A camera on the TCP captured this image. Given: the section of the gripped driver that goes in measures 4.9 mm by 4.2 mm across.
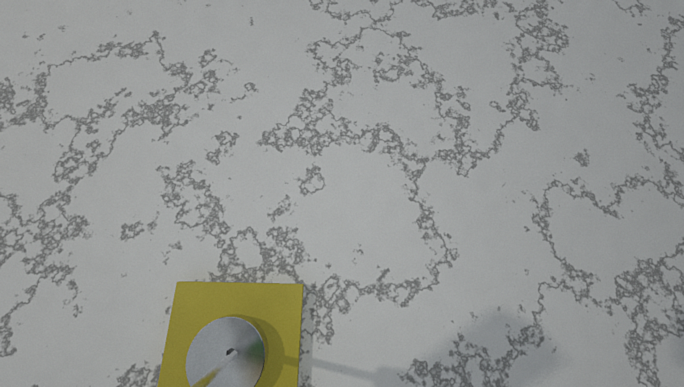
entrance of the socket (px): (230,353)
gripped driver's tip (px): (234,354)
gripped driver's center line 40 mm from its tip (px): (206,380)
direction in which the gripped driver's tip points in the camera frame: [-0.04, 0.29, 0.96]
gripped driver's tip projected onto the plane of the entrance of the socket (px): (234,353)
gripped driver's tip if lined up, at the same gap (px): (230,354)
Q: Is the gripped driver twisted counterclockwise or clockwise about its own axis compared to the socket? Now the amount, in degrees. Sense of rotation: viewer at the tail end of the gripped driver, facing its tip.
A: Unclear from this view: probably between 19.0° clockwise and 11.0° counterclockwise. A closer look or another angle would help.
